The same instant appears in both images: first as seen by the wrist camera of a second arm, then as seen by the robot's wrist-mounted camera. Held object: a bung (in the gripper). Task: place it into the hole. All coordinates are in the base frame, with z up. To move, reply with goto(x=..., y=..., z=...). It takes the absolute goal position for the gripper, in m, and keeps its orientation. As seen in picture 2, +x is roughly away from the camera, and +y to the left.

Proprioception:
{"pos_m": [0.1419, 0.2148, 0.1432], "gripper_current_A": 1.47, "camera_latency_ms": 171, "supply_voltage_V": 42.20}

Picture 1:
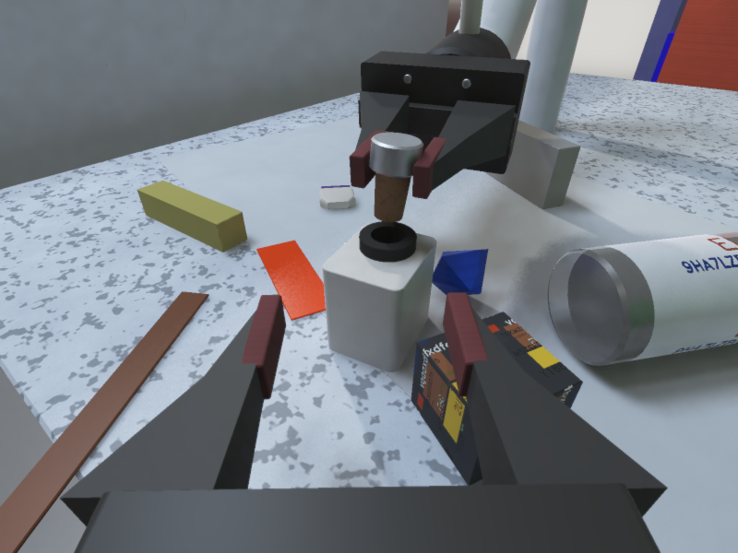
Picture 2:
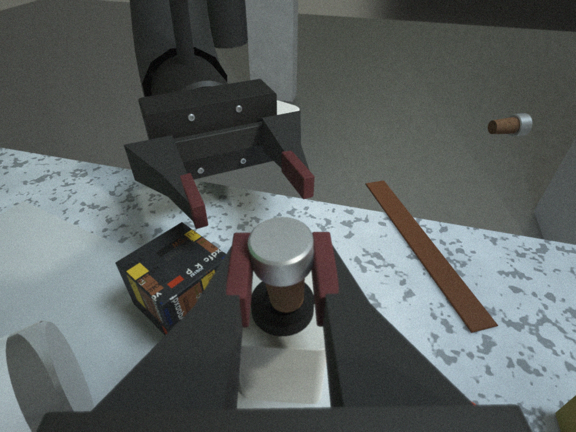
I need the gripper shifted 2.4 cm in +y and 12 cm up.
goto(x=0.1419, y=0.2388, z=0.2632)
